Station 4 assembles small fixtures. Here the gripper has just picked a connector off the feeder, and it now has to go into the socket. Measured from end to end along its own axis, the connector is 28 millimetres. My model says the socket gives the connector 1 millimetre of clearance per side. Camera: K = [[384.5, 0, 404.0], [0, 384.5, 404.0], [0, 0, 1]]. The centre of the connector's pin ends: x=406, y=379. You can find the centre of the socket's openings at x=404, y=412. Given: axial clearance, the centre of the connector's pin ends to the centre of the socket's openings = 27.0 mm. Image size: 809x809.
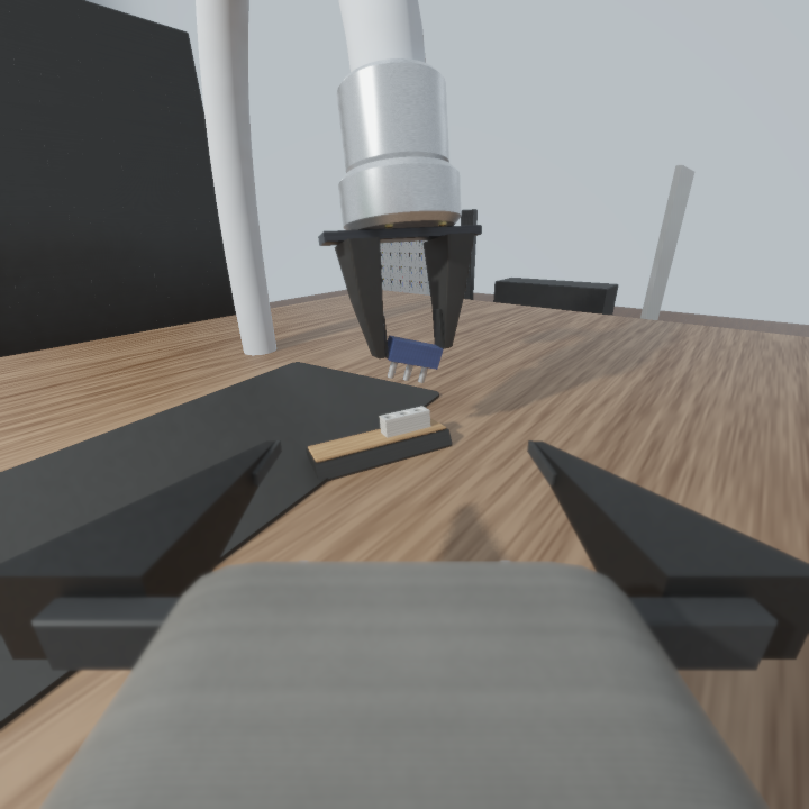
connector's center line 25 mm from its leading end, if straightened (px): x=403, y=344

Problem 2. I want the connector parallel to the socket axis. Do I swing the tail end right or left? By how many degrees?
left, 19°

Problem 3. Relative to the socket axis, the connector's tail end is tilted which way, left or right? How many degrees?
right, 19°

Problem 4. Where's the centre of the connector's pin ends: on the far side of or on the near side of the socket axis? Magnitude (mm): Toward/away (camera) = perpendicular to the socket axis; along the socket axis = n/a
Unclear from this view: probably between 9.0 mm to the near side and 2.0 mm to the far side. I'd look again from closer, or from another side.
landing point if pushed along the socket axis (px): x=408, y=415

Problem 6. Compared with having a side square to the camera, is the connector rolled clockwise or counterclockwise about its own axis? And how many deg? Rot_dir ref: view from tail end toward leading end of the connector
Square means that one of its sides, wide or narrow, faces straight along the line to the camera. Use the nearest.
counterclockwise, 25°
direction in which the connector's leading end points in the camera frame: [-0.26, 0.92, 0.30]

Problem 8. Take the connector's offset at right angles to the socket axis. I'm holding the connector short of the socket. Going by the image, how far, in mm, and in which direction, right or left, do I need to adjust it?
3.0 mm, left
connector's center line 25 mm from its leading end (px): x=415, y=345

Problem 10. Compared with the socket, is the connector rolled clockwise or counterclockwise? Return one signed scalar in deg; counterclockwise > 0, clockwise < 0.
-4
